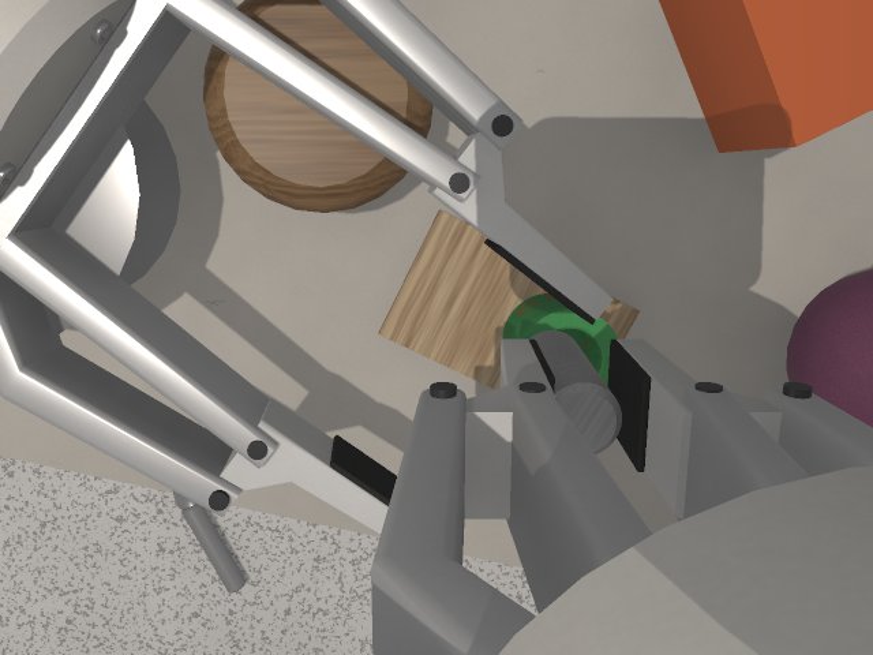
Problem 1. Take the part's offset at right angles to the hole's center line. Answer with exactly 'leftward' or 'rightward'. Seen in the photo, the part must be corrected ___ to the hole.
rightward

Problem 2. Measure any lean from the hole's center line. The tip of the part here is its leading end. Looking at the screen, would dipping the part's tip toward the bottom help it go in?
Yes

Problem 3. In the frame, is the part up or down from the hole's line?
It's up from the line in the frame.

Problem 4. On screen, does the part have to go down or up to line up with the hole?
Down

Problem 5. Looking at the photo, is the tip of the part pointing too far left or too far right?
It's pointing too far right.

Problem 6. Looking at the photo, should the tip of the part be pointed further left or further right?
It should be pointed further left.
